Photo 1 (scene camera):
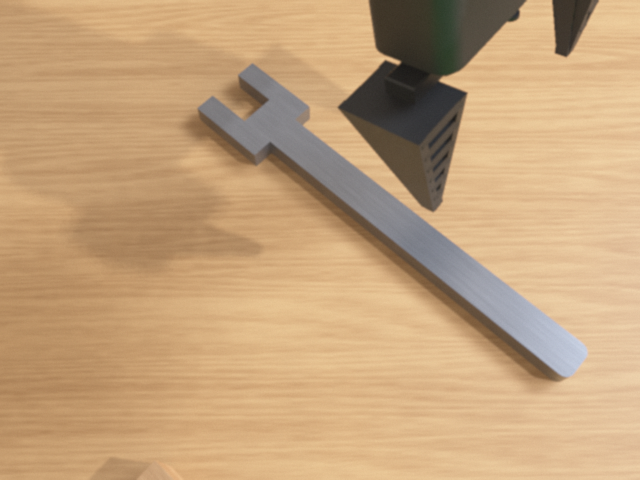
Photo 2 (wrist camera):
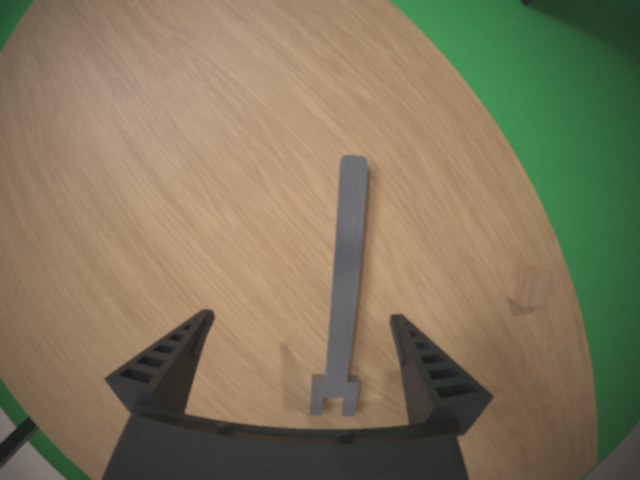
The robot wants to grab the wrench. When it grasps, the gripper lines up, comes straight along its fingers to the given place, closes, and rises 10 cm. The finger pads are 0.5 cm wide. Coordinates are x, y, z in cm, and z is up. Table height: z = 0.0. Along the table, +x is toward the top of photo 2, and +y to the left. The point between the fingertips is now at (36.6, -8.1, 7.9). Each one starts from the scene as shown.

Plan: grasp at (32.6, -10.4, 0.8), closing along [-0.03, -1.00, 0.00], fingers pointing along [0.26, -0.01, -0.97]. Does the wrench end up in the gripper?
Yes.

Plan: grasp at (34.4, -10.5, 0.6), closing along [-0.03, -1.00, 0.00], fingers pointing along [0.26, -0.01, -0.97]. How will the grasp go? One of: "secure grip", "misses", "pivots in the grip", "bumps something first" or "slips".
secure grip

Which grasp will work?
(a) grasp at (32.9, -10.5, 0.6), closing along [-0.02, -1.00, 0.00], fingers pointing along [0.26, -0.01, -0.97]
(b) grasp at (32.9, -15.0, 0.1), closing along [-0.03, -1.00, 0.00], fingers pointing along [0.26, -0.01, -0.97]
(a)

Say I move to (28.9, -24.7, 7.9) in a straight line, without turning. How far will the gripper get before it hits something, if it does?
All the way

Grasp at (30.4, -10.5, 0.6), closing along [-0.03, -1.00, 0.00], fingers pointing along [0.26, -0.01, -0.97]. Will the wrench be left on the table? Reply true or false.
false

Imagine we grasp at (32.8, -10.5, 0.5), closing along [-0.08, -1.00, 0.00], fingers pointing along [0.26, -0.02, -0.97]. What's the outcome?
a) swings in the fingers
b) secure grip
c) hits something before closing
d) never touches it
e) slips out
b

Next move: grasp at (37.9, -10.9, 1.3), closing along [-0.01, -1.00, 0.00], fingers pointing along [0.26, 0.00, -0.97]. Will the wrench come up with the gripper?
No.

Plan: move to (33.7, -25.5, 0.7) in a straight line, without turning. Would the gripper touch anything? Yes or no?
Yes

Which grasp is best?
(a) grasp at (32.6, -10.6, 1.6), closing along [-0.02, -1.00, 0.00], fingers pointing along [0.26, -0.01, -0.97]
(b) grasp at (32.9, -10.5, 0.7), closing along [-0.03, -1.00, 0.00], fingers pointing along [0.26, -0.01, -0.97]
(b)

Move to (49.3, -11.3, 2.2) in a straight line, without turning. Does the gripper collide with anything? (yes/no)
no

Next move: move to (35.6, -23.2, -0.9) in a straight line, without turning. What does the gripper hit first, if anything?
The wooden cube

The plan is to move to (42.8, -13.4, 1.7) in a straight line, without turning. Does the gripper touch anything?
No.
